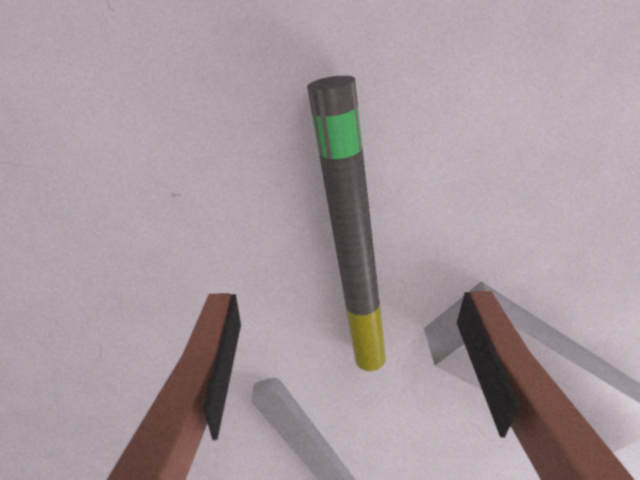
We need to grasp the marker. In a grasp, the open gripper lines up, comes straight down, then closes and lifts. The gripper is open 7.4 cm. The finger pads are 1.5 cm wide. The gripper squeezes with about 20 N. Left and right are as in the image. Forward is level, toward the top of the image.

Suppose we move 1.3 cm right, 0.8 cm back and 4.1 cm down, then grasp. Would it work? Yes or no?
Yes

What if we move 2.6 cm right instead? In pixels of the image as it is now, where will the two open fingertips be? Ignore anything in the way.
(316, 309) and (538, 308)

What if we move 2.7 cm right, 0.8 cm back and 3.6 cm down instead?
(318, 260) and (494, 259)
